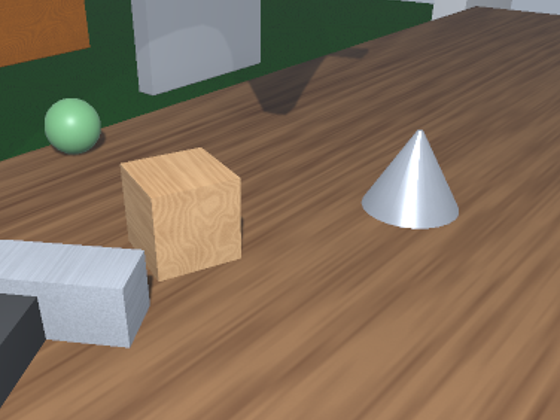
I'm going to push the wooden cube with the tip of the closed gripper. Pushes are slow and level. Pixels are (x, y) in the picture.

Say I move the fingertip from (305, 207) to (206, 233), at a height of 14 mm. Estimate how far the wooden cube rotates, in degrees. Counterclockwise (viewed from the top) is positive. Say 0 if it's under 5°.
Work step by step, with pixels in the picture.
In the picture, it goes mostly left.
The center of mass is at (180, 211). Projected to the push's height, it's at (181, 226).
The push's line passes below the center of mass.
Pushing left, below the center of mass, turns it clockwise.
Answer: -33
